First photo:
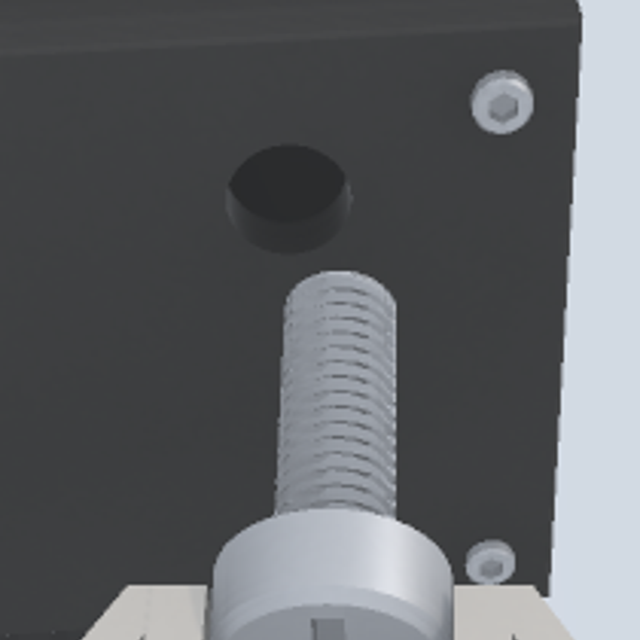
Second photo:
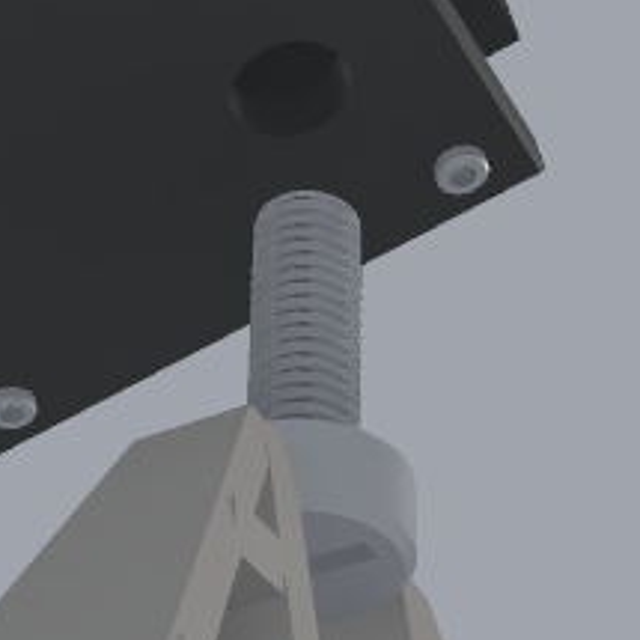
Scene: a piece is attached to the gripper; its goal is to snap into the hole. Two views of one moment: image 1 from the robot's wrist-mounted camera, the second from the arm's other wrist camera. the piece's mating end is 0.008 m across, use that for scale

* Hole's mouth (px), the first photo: [289, 200]
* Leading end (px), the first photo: [340, 308]
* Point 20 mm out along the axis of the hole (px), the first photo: [303, 372]
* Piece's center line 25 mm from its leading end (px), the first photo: [332, 604]
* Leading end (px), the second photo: [307, 226]
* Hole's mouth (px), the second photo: [290, 90]
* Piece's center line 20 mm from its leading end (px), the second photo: [302, 449]
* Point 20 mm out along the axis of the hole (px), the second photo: [347, 292]
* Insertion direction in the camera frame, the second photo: [-0.21, -0.84, 0.50]
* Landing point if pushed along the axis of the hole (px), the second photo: [282, 130]
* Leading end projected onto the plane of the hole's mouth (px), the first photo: [332, 227]
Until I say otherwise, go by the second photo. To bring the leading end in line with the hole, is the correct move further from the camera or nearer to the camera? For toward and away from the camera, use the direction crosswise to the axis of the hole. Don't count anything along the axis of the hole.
Nearer
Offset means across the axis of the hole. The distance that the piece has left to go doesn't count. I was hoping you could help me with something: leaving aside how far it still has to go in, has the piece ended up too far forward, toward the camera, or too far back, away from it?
back
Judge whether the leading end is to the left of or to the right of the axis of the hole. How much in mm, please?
Left, 1 mm
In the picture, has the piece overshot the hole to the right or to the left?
It has overshot to the left.
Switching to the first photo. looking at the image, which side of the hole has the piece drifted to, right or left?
right
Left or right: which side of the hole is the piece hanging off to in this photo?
right
